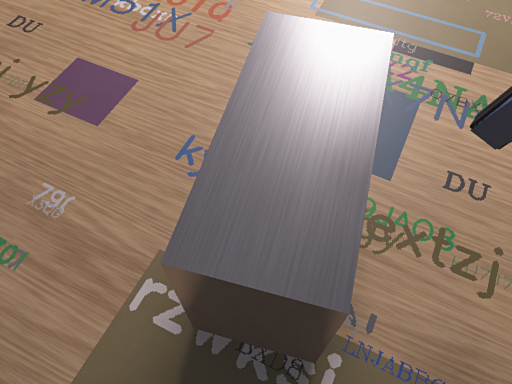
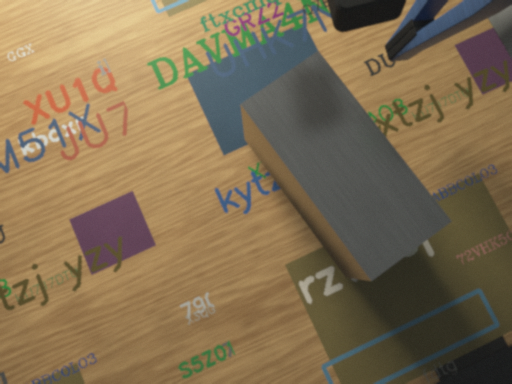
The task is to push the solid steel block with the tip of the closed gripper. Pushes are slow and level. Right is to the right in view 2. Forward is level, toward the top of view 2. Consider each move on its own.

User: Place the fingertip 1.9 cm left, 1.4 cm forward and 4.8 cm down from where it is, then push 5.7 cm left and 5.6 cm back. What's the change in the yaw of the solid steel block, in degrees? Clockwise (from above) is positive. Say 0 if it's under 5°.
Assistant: -23

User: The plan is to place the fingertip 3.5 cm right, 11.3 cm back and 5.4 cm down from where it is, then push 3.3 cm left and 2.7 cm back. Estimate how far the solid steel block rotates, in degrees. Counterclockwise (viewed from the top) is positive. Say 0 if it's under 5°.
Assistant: -18

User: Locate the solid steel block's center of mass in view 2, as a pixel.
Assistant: [333, 174]

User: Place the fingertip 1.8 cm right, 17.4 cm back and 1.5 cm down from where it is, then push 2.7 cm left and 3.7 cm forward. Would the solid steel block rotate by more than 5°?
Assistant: No.

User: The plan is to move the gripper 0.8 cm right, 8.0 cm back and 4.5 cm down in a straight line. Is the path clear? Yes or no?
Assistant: Yes

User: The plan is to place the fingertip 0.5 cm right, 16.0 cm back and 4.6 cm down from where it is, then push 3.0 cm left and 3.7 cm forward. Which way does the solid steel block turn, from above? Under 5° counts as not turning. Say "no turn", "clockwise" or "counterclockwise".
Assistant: no turn

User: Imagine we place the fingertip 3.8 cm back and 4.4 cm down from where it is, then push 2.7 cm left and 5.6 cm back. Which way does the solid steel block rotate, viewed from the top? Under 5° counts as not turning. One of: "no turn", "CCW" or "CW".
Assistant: CW

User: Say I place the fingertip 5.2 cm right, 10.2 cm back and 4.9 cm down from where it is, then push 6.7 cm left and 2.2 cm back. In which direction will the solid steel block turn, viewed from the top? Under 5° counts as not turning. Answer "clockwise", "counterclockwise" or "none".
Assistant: clockwise

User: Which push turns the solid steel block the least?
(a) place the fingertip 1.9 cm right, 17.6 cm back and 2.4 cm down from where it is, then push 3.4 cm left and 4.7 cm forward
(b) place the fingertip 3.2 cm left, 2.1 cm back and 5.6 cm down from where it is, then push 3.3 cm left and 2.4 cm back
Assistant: (a)

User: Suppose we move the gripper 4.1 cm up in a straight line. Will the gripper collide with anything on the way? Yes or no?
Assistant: No

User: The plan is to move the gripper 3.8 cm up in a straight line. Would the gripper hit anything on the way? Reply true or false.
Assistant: false
